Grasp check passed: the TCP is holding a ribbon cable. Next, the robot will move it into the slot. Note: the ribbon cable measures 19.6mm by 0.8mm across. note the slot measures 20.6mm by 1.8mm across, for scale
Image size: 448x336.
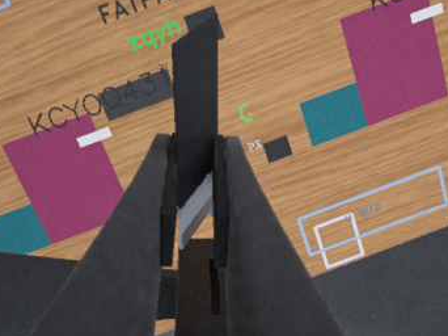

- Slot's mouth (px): [214, 283]
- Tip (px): [200, 222]
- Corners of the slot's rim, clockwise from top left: [209, 257], [216, 257], [220, 313], [211, 314]
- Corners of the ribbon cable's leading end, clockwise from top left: [215, 198], [218, 199], [182, 249], [179, 248]
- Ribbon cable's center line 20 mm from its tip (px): [198, 142]
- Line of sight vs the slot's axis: 54.5 degrees
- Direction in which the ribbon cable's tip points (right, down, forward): [-0.01, 0.85, 0.52]
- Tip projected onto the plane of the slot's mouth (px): [200, 268]
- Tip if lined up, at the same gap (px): [214, 236]
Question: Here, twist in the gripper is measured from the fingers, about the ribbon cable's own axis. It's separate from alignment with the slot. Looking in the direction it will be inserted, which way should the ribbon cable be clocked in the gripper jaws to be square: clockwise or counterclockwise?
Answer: Counterclockwise
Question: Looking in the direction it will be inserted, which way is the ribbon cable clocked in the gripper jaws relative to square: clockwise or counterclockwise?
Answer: Clockwise
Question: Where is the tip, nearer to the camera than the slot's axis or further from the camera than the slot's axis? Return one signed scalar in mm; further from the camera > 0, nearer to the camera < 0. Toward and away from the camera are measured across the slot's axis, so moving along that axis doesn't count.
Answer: +6.0
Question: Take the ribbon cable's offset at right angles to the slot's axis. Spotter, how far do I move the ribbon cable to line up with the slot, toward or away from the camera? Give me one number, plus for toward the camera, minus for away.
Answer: +6.0 mm
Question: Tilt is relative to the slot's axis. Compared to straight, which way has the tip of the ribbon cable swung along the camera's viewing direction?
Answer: Away from the camera
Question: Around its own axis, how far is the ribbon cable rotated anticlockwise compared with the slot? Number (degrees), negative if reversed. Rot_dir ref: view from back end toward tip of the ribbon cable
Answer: -24.3
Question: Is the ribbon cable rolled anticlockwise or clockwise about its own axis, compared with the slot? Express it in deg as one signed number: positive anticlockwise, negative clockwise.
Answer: -24.3
